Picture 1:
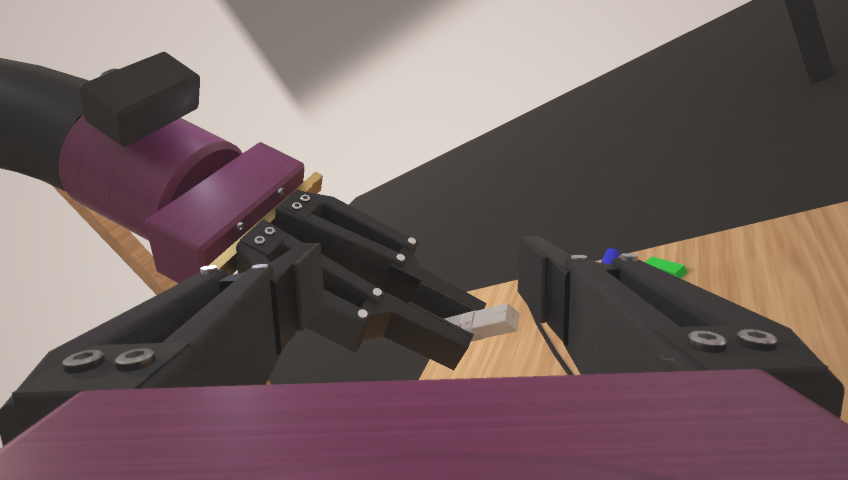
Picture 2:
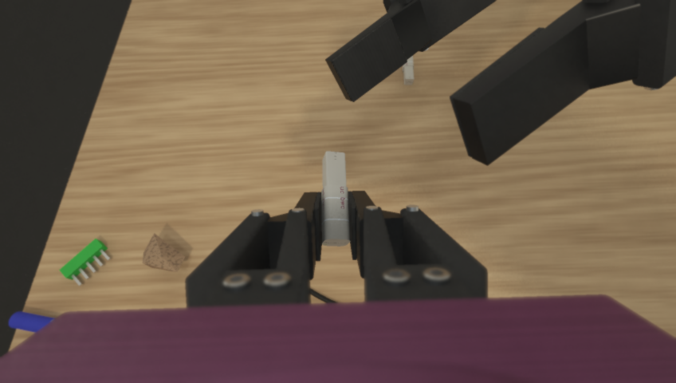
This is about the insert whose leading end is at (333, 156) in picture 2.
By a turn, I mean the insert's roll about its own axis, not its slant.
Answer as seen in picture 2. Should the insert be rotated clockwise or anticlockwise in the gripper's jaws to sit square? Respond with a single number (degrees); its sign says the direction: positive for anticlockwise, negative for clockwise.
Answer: +14

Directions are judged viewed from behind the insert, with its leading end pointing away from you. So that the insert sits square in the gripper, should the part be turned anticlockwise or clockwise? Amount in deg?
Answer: 14° anticlockwise

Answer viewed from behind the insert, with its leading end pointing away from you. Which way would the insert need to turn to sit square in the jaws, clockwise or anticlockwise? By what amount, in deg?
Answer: 14° anticlockwise
